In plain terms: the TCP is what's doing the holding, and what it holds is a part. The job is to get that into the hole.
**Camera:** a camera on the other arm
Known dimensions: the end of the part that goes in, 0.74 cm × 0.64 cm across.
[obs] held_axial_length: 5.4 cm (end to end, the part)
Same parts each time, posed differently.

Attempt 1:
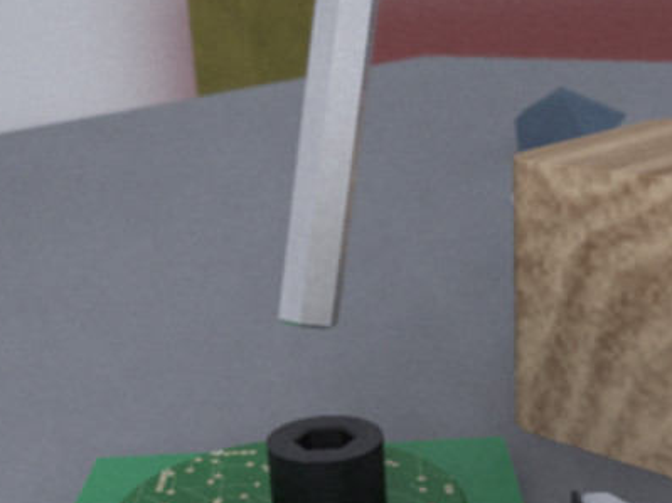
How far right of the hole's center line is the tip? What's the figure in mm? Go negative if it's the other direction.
-1
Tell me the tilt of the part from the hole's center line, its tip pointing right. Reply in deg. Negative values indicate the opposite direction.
-11
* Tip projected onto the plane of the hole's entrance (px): (317, 443)
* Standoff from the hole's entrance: 15 mm

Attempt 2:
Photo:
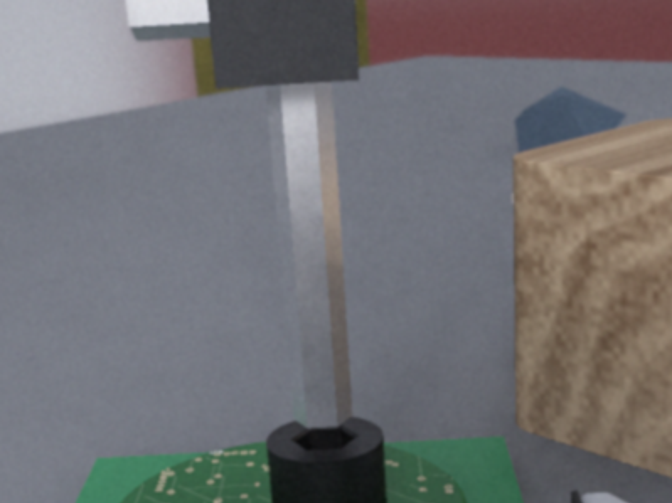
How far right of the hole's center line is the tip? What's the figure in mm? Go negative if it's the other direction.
0
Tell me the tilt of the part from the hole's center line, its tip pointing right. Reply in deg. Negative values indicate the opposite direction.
0
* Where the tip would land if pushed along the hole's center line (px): (324, 437)
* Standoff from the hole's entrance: 2 mm

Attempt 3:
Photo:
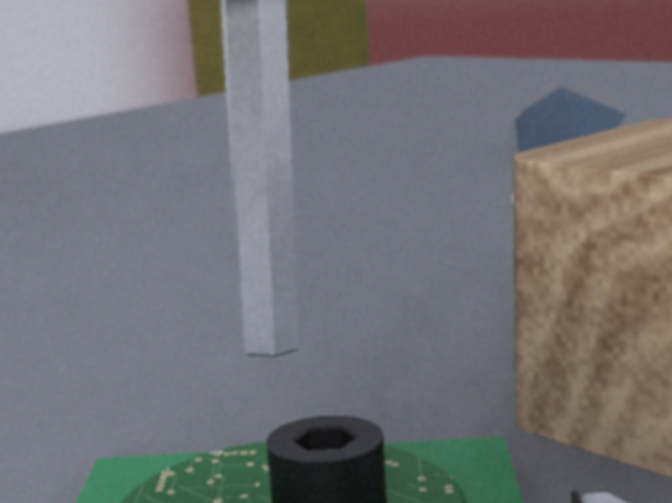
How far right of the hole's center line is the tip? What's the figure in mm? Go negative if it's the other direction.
-6
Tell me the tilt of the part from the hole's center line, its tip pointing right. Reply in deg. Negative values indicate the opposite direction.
-2
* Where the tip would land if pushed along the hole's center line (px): (278, 452)
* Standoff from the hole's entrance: 13 mm

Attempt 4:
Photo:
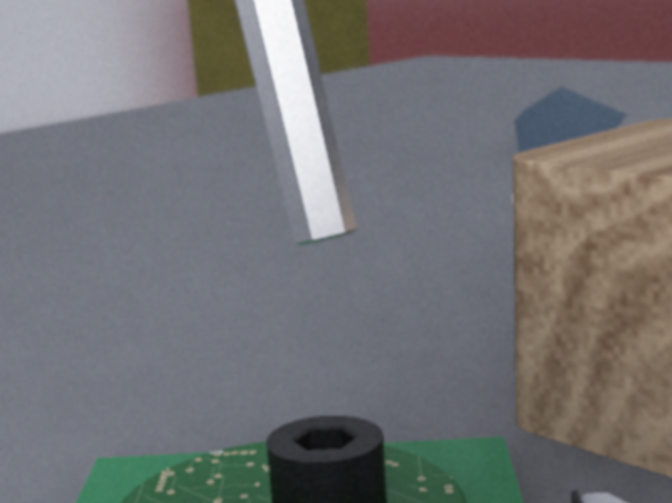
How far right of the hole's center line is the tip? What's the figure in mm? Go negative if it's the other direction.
2
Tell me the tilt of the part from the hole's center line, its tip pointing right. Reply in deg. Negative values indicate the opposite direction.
9
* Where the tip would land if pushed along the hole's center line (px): (340, 444)
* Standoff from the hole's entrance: 26 mm

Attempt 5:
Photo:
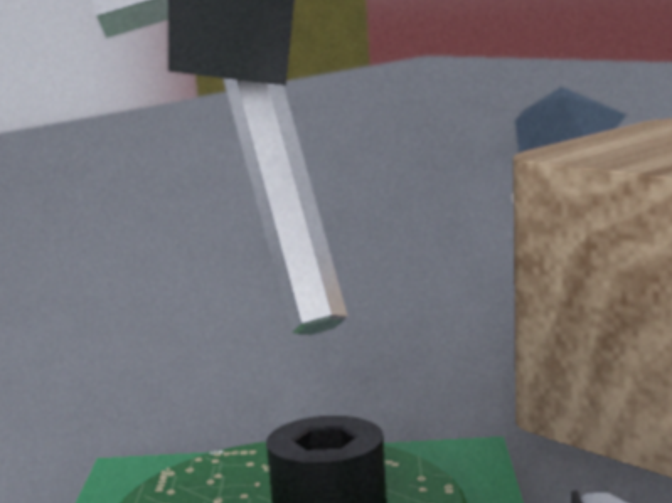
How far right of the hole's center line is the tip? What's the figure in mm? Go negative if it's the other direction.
0
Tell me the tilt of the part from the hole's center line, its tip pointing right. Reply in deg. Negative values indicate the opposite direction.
11
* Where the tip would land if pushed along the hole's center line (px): (327, 417)
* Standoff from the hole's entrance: 12 mm

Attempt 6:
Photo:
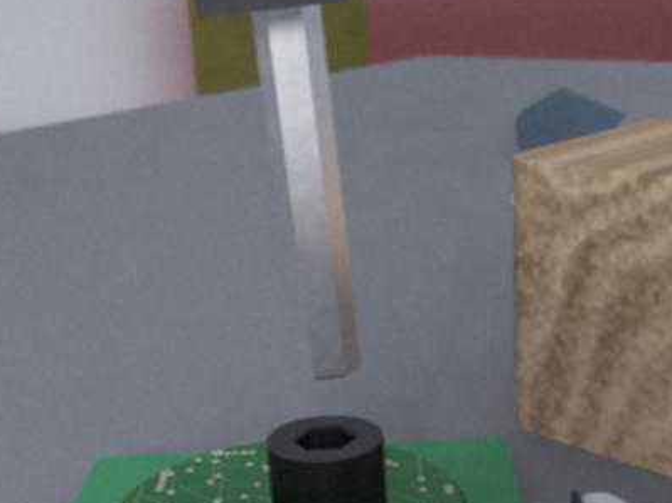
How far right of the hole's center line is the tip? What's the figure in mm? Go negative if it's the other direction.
1
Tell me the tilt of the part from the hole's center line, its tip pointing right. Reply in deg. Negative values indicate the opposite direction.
3
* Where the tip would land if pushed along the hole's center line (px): (336, 447)
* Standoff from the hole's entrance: 10 mm

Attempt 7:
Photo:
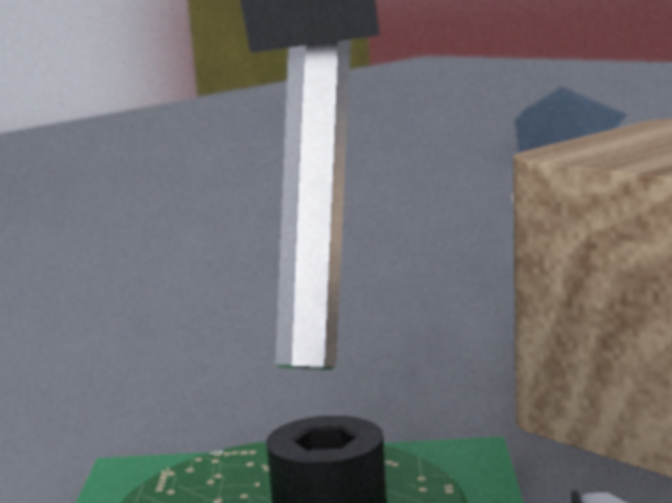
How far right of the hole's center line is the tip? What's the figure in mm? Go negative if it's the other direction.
-2
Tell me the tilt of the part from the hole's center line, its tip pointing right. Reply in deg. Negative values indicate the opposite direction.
-7
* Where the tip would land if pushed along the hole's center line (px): (311, 442)
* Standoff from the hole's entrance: 10 mm

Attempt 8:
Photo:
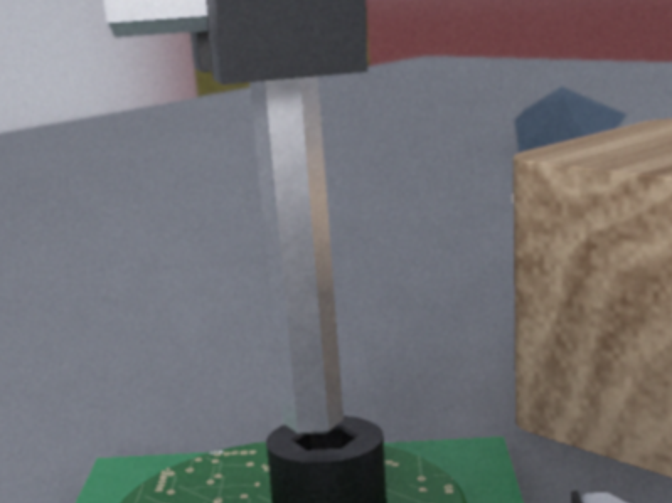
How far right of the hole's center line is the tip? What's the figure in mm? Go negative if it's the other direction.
-1
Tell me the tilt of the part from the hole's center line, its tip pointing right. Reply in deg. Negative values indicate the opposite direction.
1
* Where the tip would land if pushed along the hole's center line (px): (315, 449)
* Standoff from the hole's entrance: 3 mm
